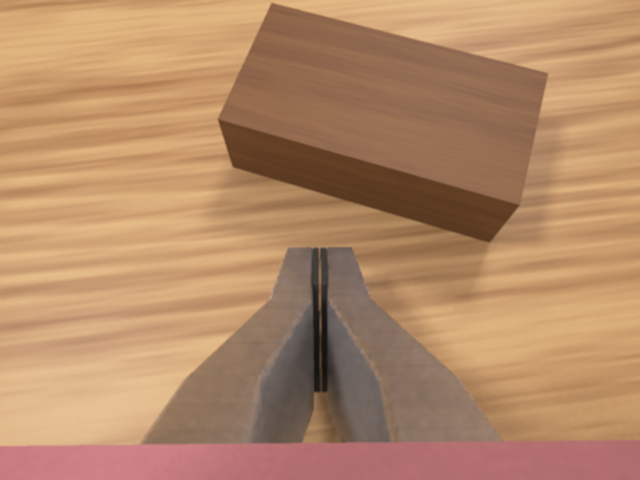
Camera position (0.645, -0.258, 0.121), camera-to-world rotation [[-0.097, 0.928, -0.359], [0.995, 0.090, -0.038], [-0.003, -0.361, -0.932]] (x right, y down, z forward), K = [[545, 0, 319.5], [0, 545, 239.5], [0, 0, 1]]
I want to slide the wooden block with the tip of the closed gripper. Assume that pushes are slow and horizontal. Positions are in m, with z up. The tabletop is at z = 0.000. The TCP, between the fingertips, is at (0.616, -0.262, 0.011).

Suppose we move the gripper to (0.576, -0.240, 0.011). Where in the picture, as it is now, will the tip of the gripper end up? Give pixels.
(430, 139)

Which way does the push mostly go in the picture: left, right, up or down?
up

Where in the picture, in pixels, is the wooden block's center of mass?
(380, 123)

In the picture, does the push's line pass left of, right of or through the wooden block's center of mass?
Right of it

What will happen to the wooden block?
It slides, and turns counterclockwise by about 30° (seen from above).

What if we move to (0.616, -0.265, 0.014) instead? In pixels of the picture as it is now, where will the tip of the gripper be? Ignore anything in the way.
(300, 294)

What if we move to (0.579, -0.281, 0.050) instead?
(224, 12)

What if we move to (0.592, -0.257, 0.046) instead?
(358, 104)
